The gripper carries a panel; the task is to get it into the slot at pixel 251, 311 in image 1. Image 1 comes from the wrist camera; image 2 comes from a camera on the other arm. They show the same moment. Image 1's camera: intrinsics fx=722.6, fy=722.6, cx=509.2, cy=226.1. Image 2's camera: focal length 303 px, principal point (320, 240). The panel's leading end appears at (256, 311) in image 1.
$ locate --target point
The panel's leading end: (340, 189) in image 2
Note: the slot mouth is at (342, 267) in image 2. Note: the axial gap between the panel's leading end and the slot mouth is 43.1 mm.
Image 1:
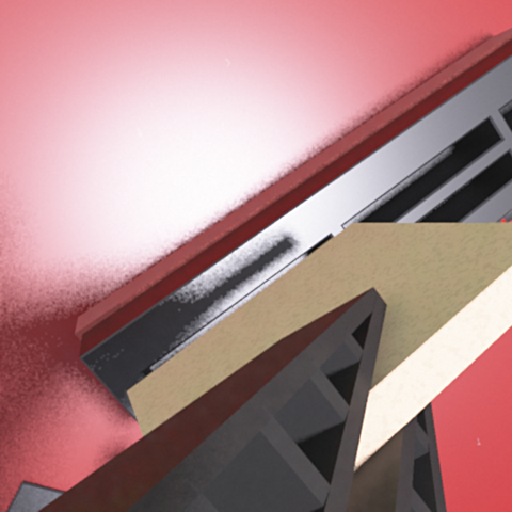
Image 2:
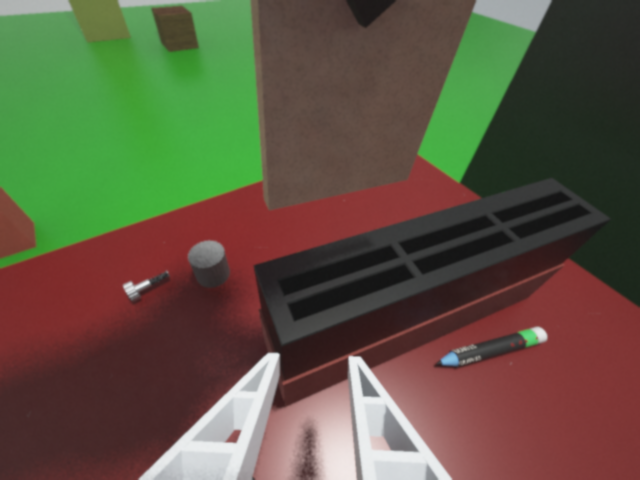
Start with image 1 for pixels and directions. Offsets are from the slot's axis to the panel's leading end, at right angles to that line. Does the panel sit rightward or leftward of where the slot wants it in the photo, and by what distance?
Leftward, 6.5 mm

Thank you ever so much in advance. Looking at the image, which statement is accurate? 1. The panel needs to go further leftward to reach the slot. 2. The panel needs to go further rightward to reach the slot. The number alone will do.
2

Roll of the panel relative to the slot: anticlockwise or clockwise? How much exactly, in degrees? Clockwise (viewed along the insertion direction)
0°

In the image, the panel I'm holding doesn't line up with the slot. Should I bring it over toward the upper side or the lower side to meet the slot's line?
lower

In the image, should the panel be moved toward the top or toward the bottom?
Bottom

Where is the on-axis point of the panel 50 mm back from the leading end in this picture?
(324, 343)

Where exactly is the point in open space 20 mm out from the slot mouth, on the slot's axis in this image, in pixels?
(266, 319)

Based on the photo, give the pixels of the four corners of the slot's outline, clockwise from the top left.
(143, 373), (330, 235), (346, 257), (163, 396)

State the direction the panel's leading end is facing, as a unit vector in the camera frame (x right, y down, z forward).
[-0.52, 0.00, 0.85]

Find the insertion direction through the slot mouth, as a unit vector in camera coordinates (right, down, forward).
[-0.50, 0.00, 0.87]

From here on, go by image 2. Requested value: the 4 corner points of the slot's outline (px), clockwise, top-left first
(278, 280), (391, 244), (399, 256), (284, 294)

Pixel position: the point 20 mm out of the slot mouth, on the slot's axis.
(347, 240)

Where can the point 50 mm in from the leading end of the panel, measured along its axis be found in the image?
(366, 42)

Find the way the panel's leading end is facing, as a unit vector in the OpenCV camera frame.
[-0.09, 0.65, 0.76]

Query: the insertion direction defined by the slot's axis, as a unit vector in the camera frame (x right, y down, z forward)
[-0.06, 0.66, 0.75]

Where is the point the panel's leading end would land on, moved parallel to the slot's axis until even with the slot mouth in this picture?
(330, 257)

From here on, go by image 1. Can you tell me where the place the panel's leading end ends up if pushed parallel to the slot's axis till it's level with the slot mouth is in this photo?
(227, 295)
